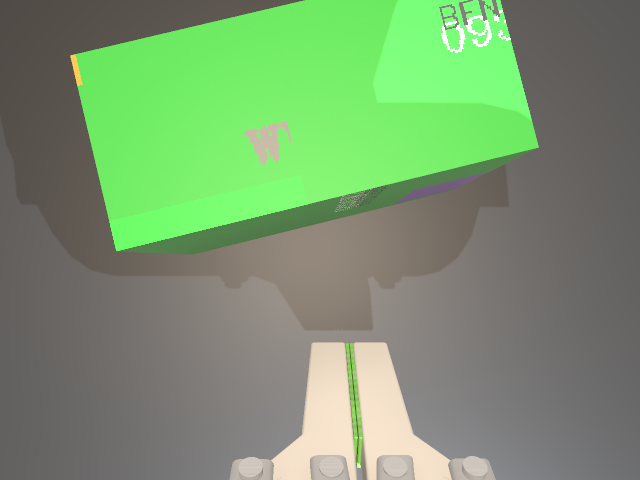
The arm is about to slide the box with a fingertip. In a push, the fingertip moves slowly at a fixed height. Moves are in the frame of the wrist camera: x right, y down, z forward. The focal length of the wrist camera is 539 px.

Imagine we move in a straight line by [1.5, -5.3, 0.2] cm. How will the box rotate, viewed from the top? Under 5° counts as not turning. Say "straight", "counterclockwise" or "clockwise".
counterclockwise

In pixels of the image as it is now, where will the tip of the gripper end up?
[404, 154]

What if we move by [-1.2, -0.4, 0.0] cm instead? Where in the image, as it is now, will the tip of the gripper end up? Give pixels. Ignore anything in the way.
[301, 339]
